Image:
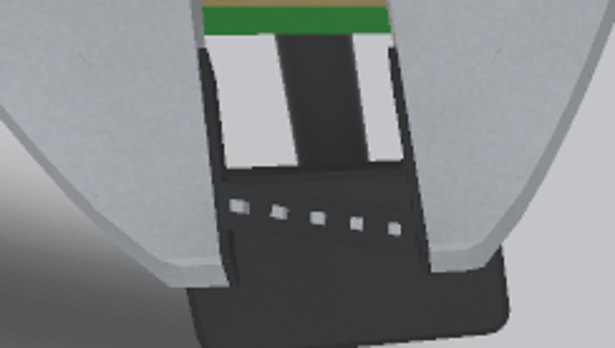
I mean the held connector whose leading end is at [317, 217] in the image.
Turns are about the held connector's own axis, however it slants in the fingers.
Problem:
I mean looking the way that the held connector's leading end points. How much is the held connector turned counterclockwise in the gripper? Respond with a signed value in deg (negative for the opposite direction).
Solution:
11.7
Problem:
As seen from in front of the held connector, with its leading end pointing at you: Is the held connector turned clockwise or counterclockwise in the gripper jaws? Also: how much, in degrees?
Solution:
clockwise, 11.7°
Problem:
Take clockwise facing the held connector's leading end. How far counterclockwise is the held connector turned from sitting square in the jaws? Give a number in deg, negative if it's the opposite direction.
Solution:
-11.7
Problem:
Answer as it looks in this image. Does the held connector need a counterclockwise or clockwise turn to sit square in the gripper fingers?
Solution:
counterclockwise
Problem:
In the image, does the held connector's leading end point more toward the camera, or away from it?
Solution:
toward
